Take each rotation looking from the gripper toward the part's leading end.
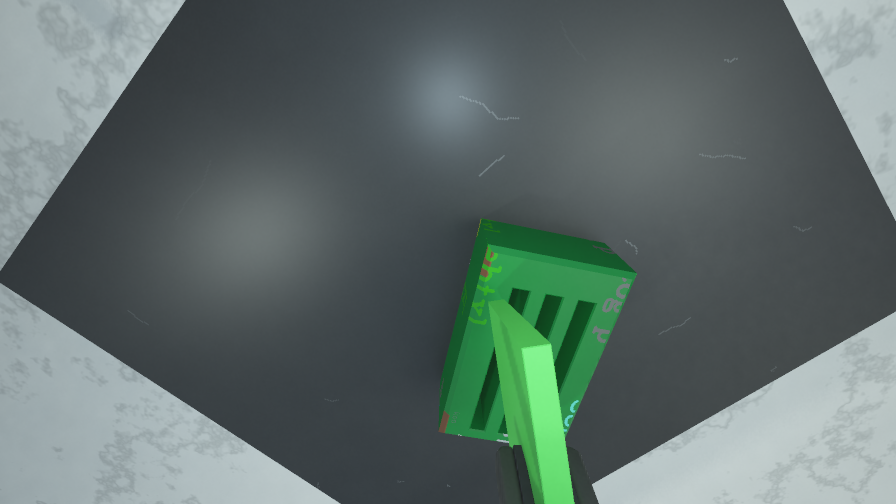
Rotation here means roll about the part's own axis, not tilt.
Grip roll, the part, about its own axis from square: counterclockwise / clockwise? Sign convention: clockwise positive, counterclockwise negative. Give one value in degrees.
-9
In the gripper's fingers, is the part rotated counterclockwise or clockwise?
Counterclockwise
